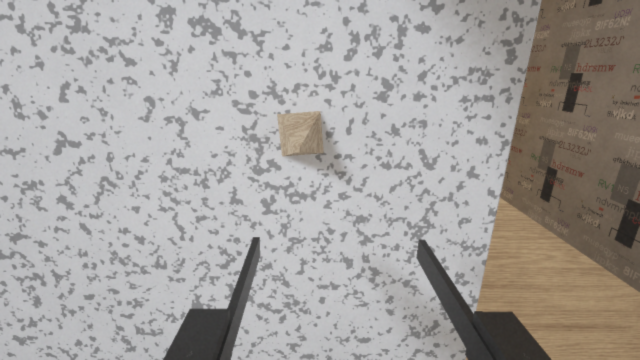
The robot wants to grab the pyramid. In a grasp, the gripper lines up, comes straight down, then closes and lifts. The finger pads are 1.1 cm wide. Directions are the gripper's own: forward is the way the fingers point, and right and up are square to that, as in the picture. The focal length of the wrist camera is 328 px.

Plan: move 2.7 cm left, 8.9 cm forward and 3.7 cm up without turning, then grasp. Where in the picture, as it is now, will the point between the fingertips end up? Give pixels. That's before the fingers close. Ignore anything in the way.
[296, 141]

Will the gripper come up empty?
No

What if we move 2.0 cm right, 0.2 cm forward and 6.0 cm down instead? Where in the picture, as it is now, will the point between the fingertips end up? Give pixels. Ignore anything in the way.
[368, 335]

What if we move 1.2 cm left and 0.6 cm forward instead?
[316, 240]

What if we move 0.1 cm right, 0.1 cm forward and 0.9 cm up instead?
[341, 231]

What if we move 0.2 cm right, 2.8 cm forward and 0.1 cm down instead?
[338, 225]

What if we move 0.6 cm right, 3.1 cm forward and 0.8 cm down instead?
[345, 232]

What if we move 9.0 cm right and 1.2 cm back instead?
[522, 261]

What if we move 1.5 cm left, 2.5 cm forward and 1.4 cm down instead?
[310, 246]

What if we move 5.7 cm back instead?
[350, 326]
